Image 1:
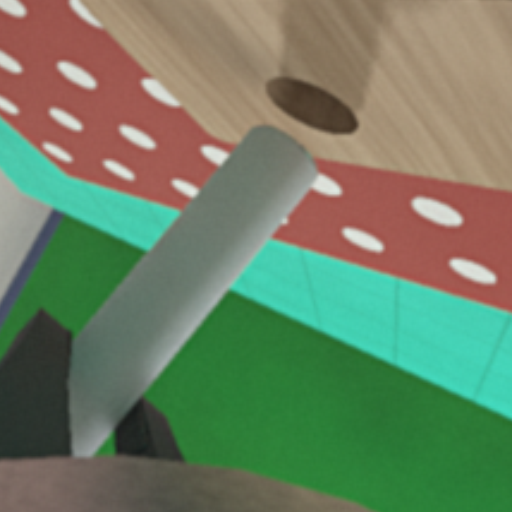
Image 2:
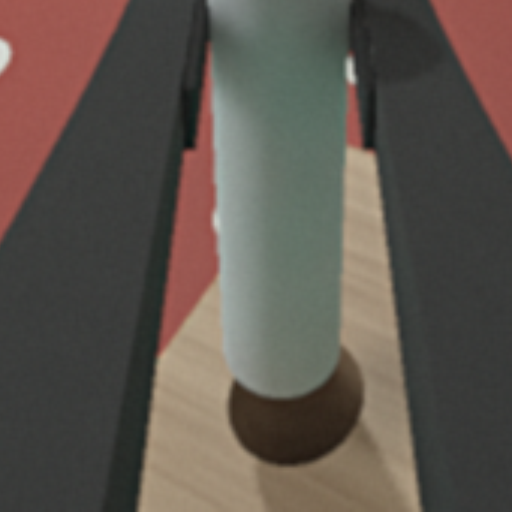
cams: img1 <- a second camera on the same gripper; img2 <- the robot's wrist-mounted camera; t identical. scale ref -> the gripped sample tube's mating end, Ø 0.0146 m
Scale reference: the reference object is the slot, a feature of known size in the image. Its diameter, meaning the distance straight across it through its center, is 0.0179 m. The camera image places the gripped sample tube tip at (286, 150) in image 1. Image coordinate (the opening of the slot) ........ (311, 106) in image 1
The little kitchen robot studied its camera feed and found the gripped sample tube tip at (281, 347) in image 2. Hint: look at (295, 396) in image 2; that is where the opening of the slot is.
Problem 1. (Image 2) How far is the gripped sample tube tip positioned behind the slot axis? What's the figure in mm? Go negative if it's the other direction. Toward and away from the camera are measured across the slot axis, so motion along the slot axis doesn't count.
0.8
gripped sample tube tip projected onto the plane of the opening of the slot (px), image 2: (295, 390)
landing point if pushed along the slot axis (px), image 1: (309, 108)
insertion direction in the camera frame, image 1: [0.48, -0.87, 0.12]
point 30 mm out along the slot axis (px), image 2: (246, 239)
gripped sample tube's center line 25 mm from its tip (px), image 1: (197, 258)

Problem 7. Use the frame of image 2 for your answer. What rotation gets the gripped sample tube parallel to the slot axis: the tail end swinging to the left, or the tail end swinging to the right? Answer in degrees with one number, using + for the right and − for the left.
-10.8

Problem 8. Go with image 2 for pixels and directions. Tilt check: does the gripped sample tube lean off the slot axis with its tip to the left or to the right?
left
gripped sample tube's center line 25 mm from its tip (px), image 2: (280, 206)
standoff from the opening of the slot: 8.8 mm
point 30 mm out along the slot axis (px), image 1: (231, 255)

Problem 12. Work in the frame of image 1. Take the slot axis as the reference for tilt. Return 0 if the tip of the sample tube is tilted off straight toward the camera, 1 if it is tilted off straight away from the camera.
1
